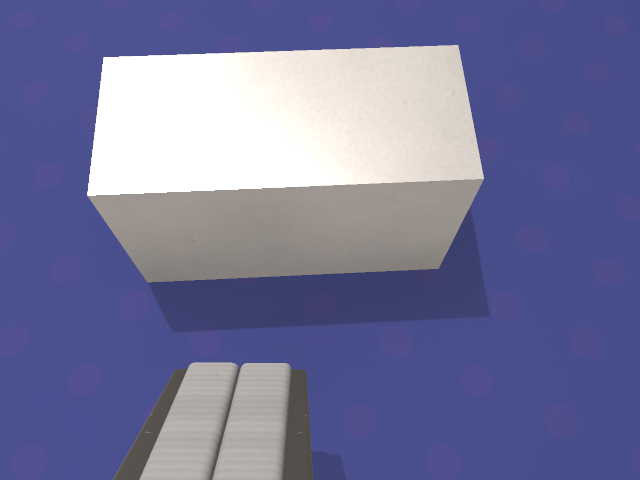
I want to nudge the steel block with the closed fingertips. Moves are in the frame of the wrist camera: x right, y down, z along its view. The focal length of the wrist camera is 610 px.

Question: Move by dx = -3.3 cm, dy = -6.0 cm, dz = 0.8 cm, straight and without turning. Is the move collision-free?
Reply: No

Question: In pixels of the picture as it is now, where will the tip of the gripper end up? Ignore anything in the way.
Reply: [74, 88]

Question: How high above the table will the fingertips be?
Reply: 4.6 cm
